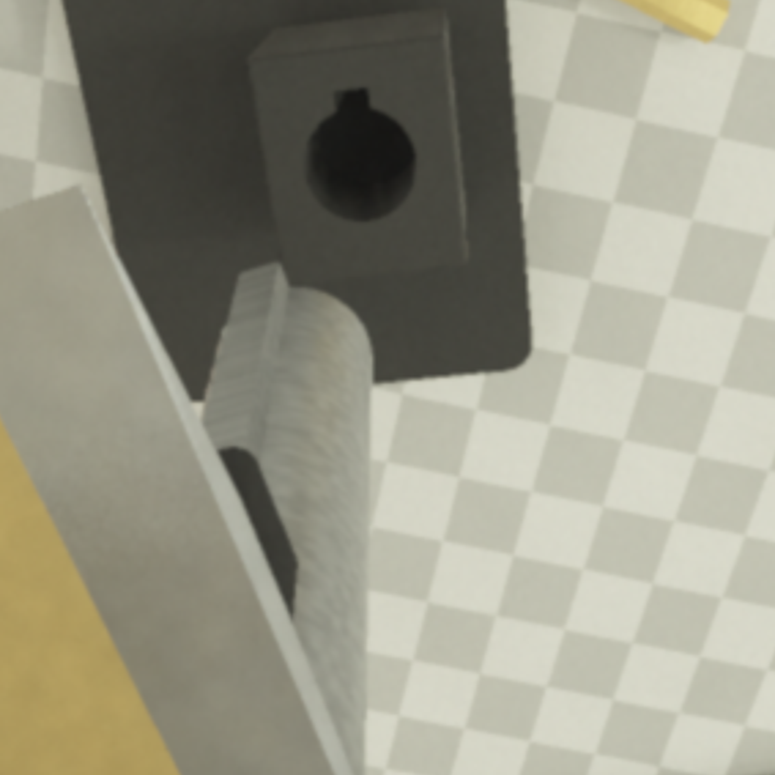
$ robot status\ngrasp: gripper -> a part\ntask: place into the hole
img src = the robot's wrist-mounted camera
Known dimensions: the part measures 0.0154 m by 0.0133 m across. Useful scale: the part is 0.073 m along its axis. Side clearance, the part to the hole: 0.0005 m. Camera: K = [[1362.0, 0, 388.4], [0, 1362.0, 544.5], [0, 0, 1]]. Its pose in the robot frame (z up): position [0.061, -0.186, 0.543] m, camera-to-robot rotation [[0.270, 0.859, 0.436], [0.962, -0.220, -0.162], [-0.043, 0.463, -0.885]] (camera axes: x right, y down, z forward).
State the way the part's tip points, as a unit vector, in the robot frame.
[-0.08, -0.03, -1.00]
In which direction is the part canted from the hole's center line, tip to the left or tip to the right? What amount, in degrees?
Left, 3°
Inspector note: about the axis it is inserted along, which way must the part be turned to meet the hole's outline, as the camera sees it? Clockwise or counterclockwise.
clockwise
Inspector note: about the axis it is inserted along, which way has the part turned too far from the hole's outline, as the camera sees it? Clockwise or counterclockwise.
counterclockwise
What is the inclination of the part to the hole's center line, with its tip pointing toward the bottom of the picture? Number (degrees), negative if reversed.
-4
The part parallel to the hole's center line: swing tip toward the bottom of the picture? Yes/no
Yes
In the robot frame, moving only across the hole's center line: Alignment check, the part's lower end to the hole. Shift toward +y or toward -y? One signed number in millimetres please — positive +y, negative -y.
2.6
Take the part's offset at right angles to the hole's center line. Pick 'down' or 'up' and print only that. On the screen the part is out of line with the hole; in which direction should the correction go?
up
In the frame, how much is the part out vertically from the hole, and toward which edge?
3.2 mm, toward the bottom edge
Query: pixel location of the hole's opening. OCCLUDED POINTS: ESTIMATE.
(360, 165)
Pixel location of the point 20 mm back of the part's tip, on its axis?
(281, 464)
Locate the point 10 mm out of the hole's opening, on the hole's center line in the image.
(355, 183)
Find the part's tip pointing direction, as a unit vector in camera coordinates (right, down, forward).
[0.00, -0.52, 0.85]
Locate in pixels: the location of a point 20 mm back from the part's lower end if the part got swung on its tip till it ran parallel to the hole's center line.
(267, 447)
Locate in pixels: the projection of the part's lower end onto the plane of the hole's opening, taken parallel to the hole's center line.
(346, 191)
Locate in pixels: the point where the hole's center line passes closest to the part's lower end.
(315, 319)
